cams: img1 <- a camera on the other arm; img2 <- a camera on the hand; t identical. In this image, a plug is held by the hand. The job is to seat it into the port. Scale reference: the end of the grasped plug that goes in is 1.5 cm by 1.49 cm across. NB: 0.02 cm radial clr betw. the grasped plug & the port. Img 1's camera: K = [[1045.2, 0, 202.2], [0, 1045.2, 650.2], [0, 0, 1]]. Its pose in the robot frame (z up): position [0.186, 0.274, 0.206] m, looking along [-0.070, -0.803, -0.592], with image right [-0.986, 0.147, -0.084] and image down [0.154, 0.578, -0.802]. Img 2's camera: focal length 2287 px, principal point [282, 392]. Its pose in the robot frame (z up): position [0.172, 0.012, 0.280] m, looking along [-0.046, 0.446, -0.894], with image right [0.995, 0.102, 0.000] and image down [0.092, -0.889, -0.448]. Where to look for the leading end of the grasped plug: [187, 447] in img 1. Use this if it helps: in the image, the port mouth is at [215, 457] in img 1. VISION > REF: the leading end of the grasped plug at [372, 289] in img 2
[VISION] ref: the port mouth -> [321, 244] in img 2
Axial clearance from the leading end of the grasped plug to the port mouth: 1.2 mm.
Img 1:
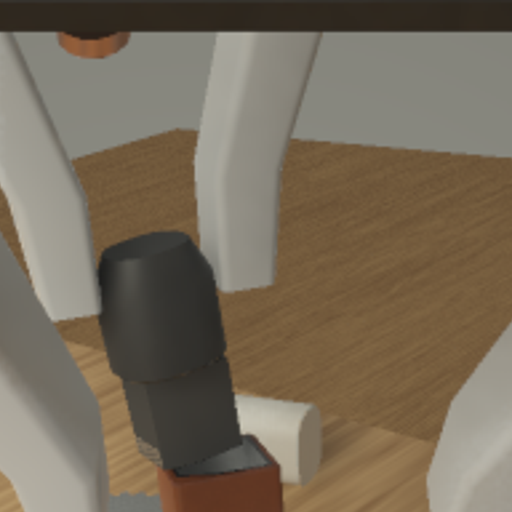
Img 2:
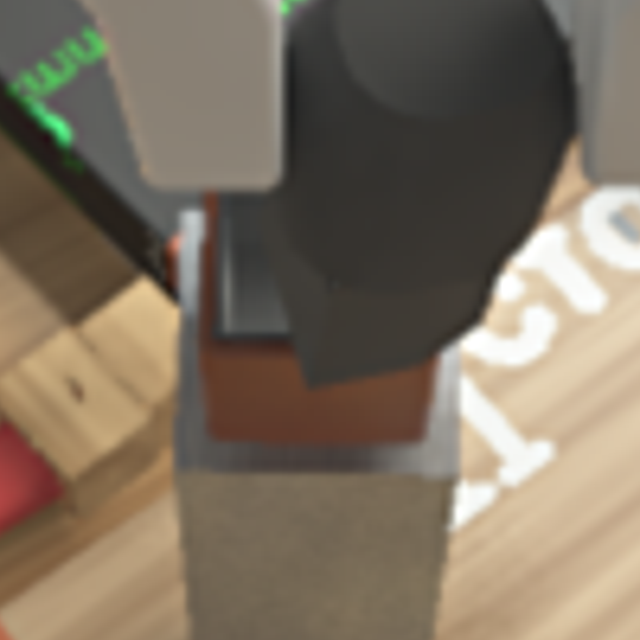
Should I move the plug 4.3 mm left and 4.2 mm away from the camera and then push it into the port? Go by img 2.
No. Swing the plug's tail end 5° left and 4° toward the camera, pivoting on its tip. Roll it 16° clockwise, as seen from its tail end. Then make that move, and guide it straight in.
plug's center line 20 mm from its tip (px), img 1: [165, 341]
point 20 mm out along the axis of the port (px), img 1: [203, 346]
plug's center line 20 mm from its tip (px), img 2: [409, 158]
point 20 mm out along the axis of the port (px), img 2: [325, 127]
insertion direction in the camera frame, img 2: [0.00, 0.36, 0.93]
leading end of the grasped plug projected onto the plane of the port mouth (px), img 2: [372, 295]
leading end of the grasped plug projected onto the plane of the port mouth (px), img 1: [188, 453]
